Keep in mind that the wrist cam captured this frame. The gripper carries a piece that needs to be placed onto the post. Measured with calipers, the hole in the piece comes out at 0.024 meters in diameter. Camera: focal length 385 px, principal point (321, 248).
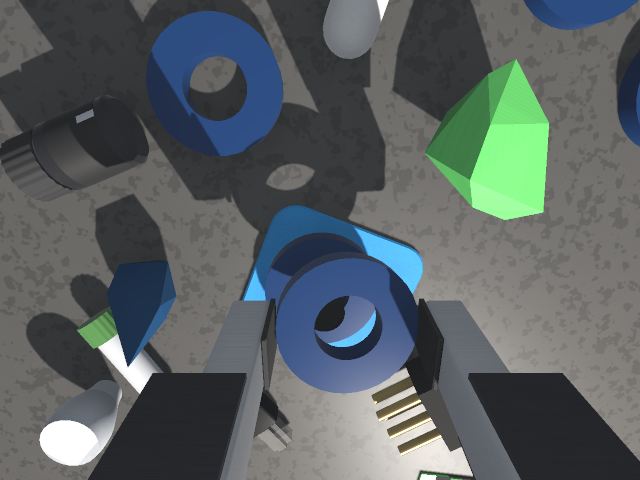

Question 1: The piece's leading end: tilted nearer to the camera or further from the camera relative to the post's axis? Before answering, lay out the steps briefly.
Leading end at (344, 317)
10 mm back along its center line: (348, 328)
If it were straight, that would be at (347, 330)
The difference has a component of 2.0 px nearer to the camera
At about 2.55 px/mm, that's 2.0 / 2.55 = 0.8 mm
Its tail end leans asin(0.8 / 10) = 5° that way, so its leading end points further from the camera
=> Further
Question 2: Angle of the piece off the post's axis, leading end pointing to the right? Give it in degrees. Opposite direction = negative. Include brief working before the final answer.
Leading end at (344, 317)
10 mm back along its center line: (348, 328)
If it were straight, that would be at (347, 330)
The difference has a component of 2.0 px to the right
At about 2.88 px/mm, that's 2.0 / 2.88 = 0.7 mm
Its tail end leans asin(0.7 / 10) = 4° that way, so its leading end points to the left
=> -4
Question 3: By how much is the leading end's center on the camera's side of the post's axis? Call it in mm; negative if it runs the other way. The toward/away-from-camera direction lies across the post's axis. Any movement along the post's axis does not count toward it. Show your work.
Leading end at (344, 317), post at (325, 316)
Gap along the axis ≈ 5.3 mm
Pushed straight on, it lands at (342, 310)
Its miss has a component of 2.5 px nearer to the camera
Scale that way ≈ 2.34 px/mm
Offset = 2.5 / 2.34 = 1.1 mm
=> 1.1
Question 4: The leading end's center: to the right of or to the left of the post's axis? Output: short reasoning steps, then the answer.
Leading end at (344, 317), post at (325, 316)
Gap along the axis ≈ 5.3 mm
Pushed straight on, it lands at (342, 310)
Its miss has a component of 18.3 px to the right
Scale that way ≈ 2.59 px/mm
Offset = 18.3 / 2.59 = 7.1 mm
=> Right
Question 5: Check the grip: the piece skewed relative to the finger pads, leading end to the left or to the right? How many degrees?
6° left
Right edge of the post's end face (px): (340, 313)
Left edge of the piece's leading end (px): (277, 330)
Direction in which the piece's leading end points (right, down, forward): [-0.10, -0.22, 0.97]
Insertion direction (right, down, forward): [-0.04, -0.30, 0.95]
